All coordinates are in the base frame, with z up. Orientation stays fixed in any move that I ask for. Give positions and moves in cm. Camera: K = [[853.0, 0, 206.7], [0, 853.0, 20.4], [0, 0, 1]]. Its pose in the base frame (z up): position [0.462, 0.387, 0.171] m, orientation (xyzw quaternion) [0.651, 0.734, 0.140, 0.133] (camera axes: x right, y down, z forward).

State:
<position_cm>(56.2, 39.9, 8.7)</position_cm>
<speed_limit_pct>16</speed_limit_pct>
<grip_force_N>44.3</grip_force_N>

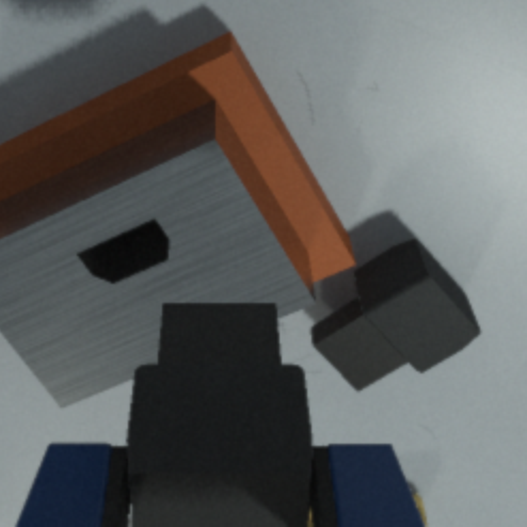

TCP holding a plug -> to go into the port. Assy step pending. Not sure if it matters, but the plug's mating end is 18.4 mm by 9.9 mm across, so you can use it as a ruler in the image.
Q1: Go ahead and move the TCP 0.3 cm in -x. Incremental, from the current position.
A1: (-0.3, 0.0, 0.0)
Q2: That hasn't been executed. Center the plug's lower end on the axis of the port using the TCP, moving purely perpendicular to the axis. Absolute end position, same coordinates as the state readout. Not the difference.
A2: (57.5, 38.2, 8.7)
